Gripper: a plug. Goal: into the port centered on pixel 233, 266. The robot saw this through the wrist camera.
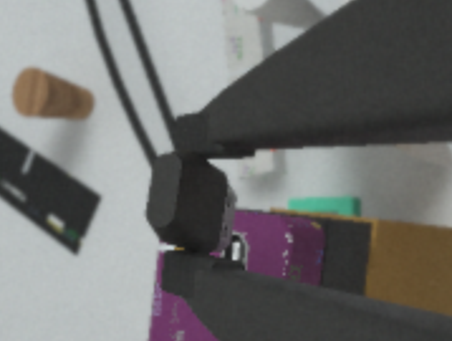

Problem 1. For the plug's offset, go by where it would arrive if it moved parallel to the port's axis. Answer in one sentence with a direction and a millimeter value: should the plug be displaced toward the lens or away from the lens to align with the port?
It should be displaced 5.4 mm away from the lens.

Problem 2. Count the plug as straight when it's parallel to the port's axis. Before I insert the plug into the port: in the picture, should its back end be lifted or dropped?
Dropped

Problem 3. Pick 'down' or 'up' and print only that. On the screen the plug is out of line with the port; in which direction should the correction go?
down

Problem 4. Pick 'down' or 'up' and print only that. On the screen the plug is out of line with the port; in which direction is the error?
up
